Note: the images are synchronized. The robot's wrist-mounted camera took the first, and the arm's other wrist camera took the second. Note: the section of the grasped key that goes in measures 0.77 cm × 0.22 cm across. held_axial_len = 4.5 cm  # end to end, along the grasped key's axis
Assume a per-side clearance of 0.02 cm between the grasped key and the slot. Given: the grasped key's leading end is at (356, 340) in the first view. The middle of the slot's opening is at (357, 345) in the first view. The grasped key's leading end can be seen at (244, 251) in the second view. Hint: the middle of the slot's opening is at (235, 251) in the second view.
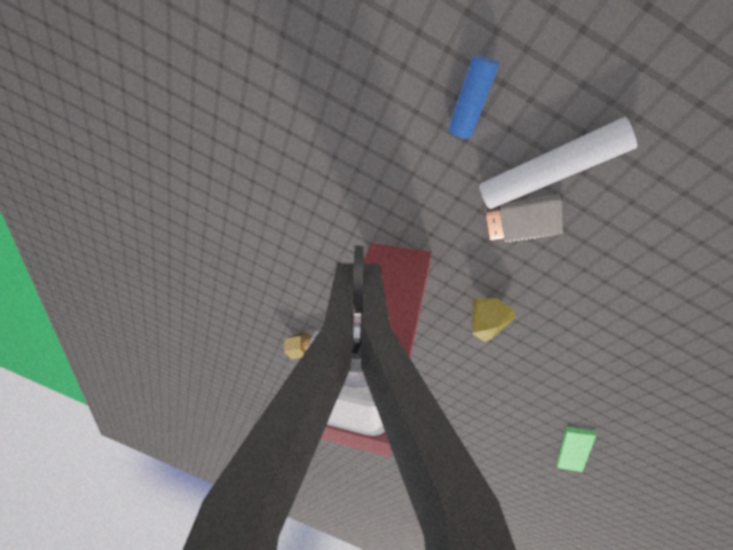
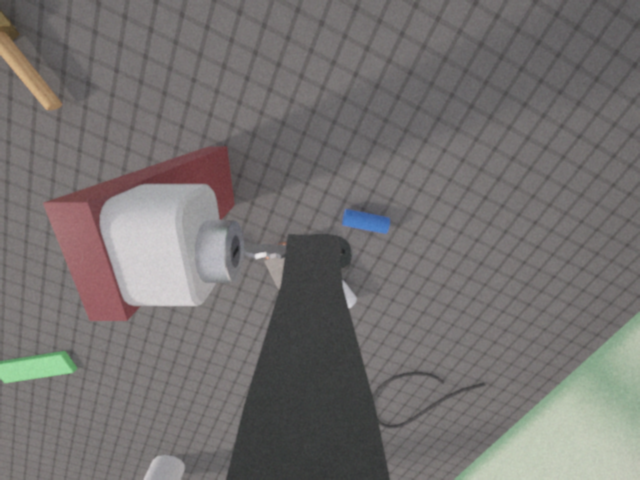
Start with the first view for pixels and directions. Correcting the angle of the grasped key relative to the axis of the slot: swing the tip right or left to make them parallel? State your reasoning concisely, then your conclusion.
Tip at (356, 340)
30 mm back along its center line: (357, 286)
If it were straight, that would be at (353, 288)
The difference has a component of 4.9 px right
At about 2.74 px/mm, that's 4.9 / 2.74 = 1.8 mm
Its rear end leans asin(1.8 / 30) = 3° that way, so its tip points left
Final answer: Right

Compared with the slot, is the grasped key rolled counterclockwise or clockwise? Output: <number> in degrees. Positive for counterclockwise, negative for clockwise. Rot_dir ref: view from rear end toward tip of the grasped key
15
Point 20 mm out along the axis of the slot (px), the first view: (355, 314)
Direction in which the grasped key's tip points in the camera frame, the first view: [-0.04, 0.77, 0.63]
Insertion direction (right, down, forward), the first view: [0.02, 0.76, 0.65]
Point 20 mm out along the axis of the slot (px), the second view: (283, 251)
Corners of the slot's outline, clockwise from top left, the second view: (238, 244), (238, 250), (233, 258), (232, 253)
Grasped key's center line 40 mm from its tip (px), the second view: (339, 254)
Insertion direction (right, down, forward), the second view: [-1.00, 0.00, 0.01]
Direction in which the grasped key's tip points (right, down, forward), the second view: [-1.00, -0.03, -0.04]
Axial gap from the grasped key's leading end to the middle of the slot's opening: 3.8 mm
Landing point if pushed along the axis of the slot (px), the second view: (235, 251)
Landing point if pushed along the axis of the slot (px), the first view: (357, 345)

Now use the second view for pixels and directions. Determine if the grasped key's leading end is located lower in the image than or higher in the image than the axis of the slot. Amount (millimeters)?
Higher, 0.1 mm
